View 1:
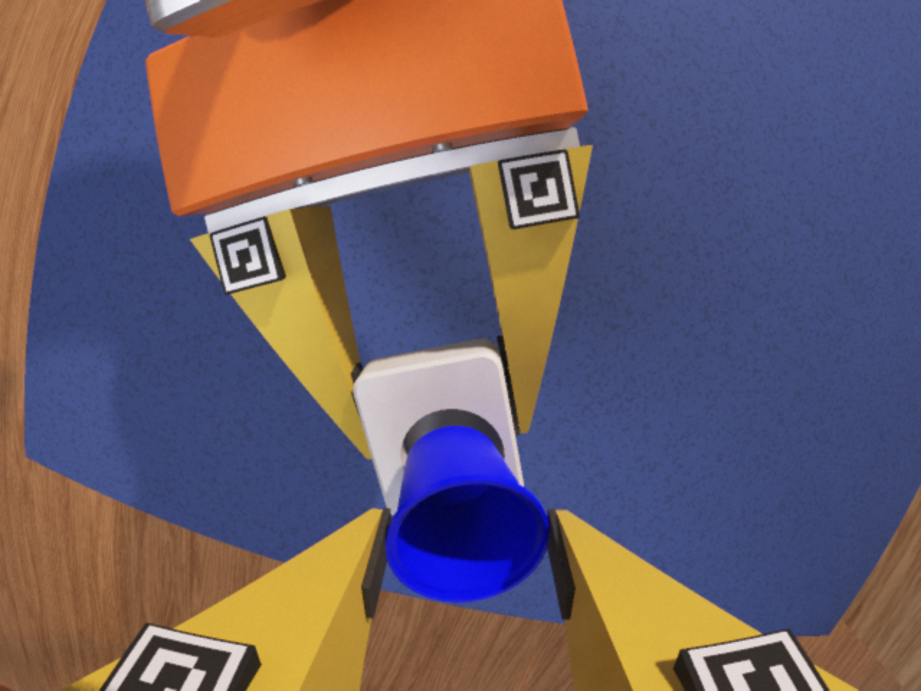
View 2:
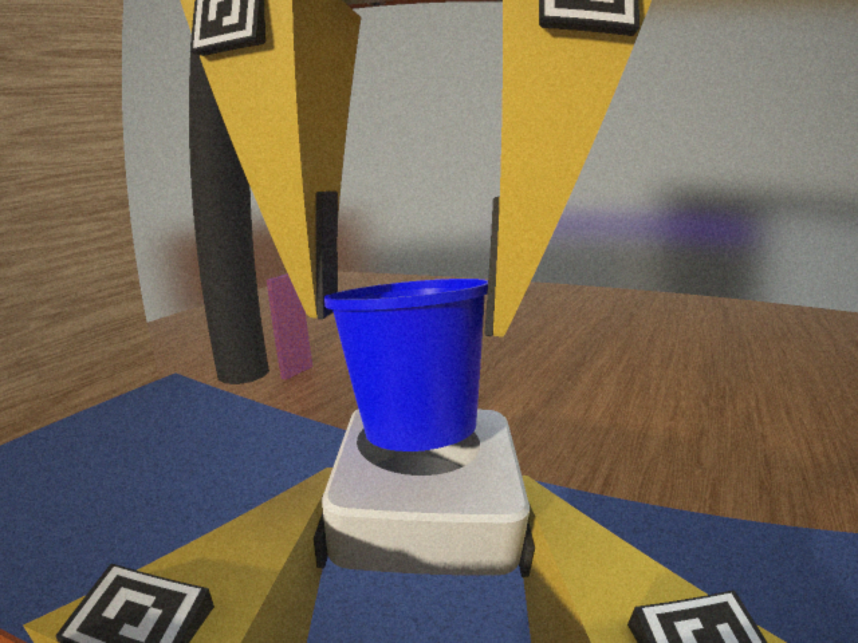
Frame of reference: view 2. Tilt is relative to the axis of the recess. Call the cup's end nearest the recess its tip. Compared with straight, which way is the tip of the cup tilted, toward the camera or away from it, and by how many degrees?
Toward the camera, 7.1°
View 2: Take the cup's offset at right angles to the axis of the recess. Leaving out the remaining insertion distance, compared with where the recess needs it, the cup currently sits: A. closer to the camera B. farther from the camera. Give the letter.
B
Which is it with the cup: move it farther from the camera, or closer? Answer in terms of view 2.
Move it closer to the camera, 2.0 mm.
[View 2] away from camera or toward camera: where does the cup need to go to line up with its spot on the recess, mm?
toward camera, 2.0 mm
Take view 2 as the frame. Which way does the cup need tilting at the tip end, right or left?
Left
